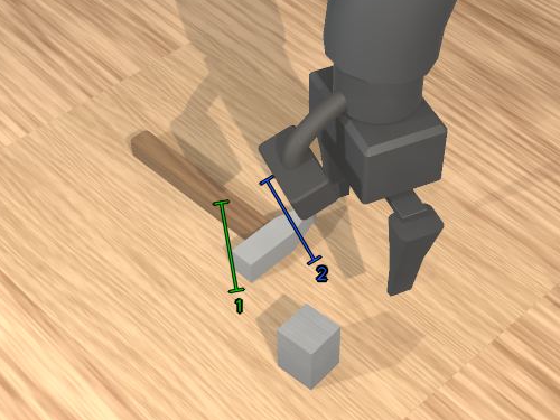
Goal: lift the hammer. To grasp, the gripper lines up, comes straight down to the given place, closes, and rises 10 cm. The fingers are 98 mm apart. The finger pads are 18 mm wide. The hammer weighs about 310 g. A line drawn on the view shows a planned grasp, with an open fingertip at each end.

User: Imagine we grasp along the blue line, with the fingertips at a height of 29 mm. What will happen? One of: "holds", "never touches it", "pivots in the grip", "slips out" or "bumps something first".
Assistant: never touches it
